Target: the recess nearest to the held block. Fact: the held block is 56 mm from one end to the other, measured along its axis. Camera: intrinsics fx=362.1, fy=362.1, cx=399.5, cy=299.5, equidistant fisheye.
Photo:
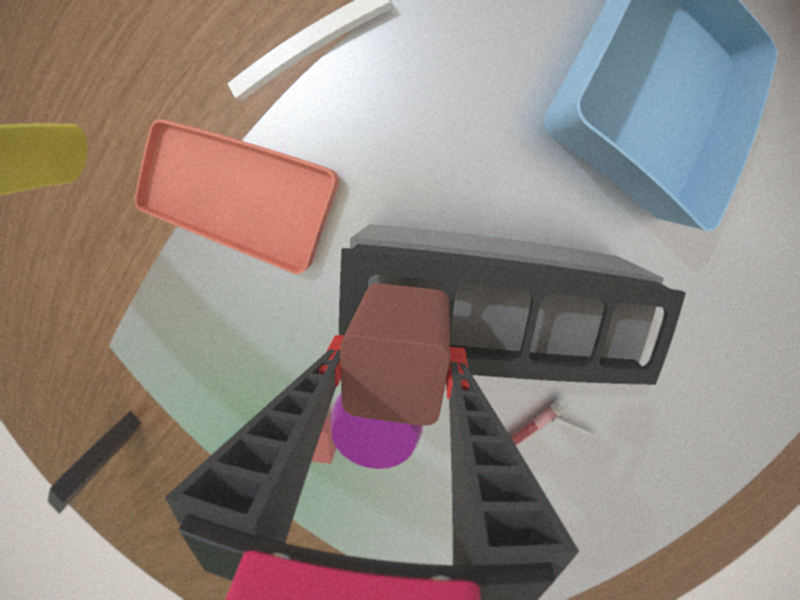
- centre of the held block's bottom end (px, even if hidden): (405, 323)
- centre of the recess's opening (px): (404, 315)
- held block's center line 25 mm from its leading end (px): (400, 347)
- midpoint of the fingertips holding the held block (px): (398, 348)
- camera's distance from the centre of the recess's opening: 21.3 cm
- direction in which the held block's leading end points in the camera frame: [0.11, -0.42, 0.90]
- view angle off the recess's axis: 21°
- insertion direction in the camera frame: [0.08, -0.31, 0.95]
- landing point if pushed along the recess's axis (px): (406, 317)

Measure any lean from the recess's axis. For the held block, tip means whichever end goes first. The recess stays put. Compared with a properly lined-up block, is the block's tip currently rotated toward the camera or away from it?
The tip is rotated 7° toward the camera.

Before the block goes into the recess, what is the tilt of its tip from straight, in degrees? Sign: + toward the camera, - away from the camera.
+7°

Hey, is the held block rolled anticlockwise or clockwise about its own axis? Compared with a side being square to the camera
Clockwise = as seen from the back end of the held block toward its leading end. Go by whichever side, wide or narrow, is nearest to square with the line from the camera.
anticlockwise

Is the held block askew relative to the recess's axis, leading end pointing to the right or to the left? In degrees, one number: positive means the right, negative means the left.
1

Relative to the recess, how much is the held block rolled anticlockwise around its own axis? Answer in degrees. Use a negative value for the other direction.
0
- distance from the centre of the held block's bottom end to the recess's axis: 1.3 mm
